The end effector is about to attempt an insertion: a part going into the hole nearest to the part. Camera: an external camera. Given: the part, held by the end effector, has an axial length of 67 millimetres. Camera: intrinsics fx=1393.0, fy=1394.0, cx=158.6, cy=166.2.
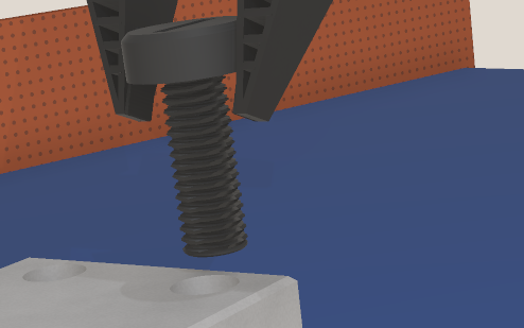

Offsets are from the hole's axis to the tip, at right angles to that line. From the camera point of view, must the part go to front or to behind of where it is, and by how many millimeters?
To front, 14.2 mm
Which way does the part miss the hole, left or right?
right
